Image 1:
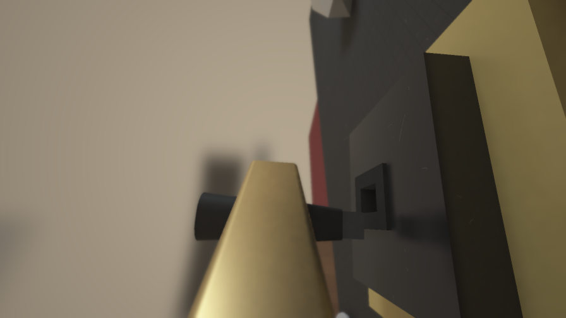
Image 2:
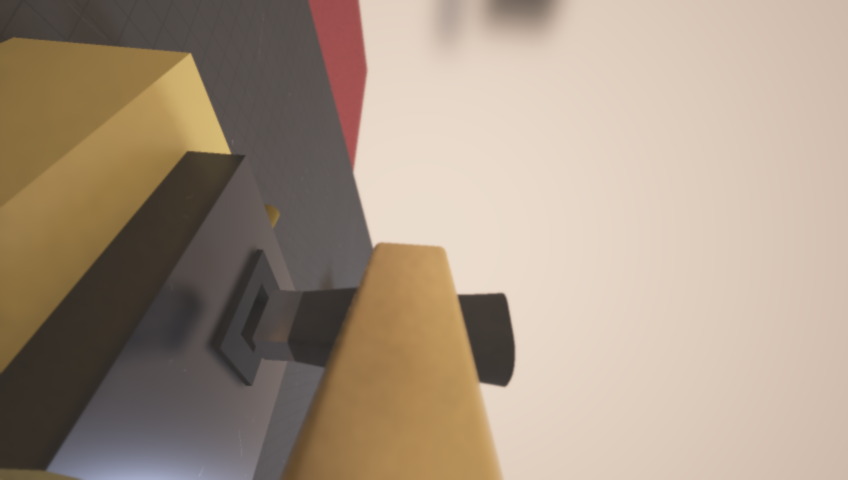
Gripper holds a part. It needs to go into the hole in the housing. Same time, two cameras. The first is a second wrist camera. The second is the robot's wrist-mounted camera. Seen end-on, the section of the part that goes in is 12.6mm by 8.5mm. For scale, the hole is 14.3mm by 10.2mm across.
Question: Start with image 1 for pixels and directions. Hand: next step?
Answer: Twist the part 3° anticlockwise, as seen from its rear end. Move the part 9 mm toward the top of the picture and 7 mm away from the viewer. Then slide it straight in.
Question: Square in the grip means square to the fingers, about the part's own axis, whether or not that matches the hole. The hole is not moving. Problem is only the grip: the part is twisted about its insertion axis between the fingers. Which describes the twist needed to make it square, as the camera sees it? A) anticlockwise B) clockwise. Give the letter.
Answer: B
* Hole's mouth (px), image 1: (367, 199)
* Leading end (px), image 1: (357, 224)
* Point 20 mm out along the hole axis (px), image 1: (317, 195)
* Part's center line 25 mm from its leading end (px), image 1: (285, 220)
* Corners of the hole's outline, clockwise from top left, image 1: (360, 188), (375, 183), (377, 211), (361, 213)
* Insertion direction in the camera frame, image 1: [1.00, 0.07, 0.04]
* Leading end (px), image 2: (267, 323)
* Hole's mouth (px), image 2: (257, 317)
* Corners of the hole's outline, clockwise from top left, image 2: (261, 282), (271, 303), (253, 353), (240, 334)
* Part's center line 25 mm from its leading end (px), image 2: (380, 330)
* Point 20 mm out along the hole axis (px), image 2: (336, 322)
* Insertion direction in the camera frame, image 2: [-1.00, -0.07, -0.04]
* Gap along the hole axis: 7 mm
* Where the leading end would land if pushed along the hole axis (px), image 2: (234, 321)
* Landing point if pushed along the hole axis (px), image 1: (377, 225)
